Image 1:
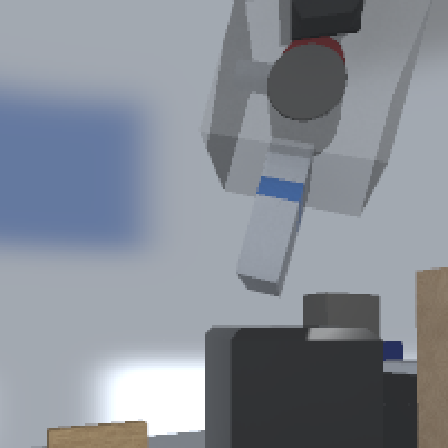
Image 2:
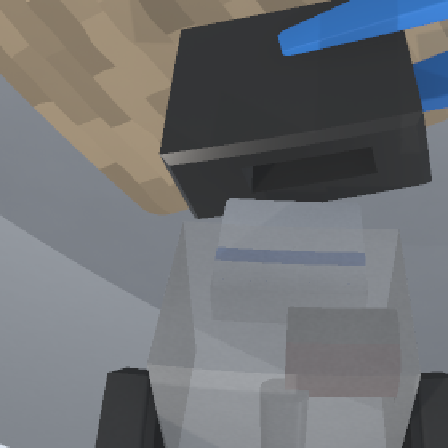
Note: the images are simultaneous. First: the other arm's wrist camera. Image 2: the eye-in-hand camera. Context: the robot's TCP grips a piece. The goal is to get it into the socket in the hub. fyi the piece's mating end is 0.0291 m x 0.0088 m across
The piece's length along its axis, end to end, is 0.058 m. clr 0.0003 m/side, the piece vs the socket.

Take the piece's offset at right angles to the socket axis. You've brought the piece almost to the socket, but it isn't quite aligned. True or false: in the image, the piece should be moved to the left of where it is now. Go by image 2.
False

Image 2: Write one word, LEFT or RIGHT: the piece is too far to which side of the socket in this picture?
LEFT

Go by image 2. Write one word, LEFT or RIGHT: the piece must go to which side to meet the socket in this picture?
RIGHT

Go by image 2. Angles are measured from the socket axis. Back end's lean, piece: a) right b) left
b

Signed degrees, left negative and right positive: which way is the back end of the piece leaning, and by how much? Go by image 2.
-2.2°

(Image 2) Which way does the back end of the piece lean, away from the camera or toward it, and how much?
Toward the camera, 14.9 degrees.

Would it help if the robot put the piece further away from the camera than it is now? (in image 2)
No

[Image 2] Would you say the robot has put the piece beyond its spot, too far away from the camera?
Yes

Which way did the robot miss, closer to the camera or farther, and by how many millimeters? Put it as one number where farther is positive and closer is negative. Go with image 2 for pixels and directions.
+4 mm

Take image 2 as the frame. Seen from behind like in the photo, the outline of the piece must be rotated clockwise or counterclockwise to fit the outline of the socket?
counterclockwise

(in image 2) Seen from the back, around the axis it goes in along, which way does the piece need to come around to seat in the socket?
Counterclockwise

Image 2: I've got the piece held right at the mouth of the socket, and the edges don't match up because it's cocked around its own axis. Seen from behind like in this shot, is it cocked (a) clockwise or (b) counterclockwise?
a
